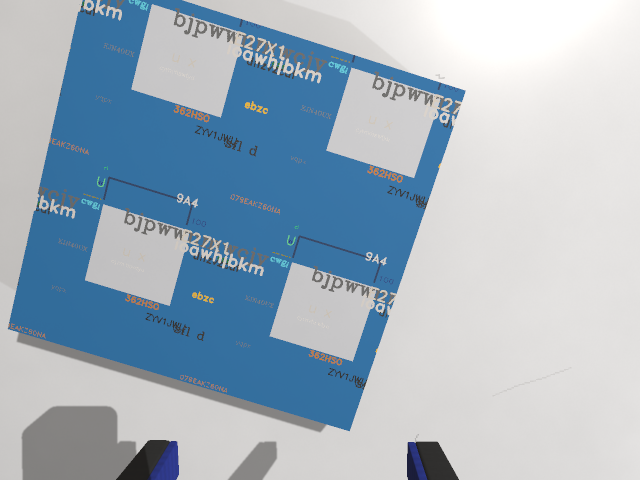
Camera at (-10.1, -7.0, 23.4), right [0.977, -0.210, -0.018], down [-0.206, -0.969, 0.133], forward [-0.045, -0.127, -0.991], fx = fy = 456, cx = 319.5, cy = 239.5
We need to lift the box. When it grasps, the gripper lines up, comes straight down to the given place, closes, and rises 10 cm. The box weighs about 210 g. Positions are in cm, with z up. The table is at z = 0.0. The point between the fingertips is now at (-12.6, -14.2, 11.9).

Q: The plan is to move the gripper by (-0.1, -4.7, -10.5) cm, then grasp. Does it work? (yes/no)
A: no

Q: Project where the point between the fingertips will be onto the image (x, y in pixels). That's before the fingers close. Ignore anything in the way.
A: (327, 417)

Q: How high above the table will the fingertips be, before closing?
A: 1.4 cm
